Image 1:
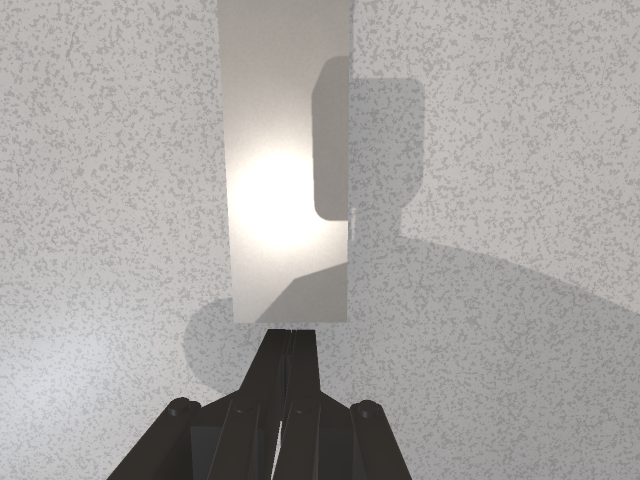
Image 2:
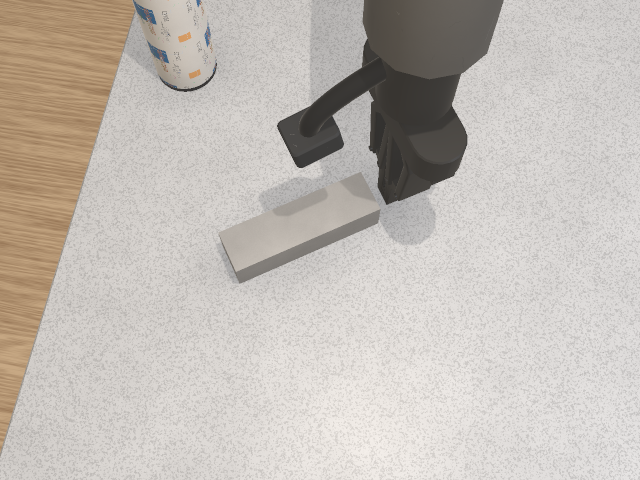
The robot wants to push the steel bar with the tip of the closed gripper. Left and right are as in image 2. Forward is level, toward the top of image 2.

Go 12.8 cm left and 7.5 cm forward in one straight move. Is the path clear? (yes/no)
no
